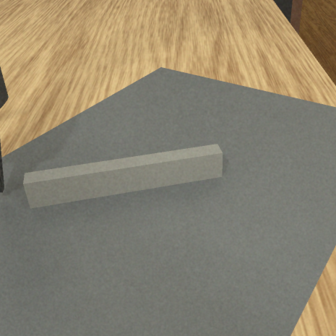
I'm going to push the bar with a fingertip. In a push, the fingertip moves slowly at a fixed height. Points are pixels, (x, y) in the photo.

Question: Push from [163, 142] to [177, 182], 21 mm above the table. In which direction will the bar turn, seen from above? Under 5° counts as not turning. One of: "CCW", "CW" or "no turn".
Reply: CW
